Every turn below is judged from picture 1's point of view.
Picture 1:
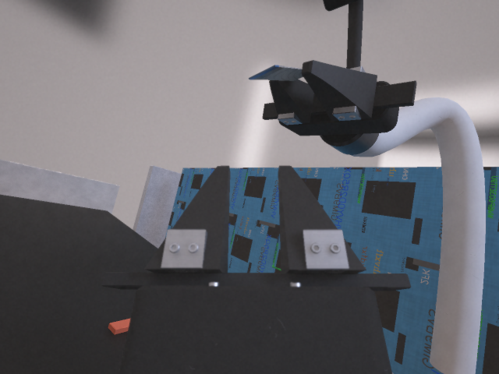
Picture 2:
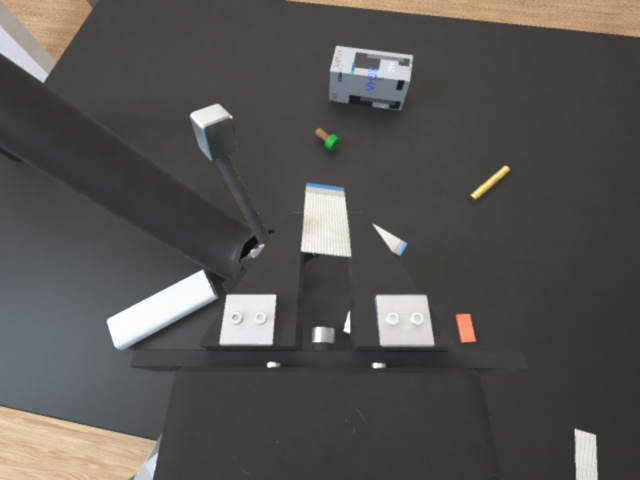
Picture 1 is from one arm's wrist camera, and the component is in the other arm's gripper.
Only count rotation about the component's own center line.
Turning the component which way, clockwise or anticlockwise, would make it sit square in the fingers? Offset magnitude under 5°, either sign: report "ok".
Clockwise
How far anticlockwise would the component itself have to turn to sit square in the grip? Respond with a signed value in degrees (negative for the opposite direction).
-9
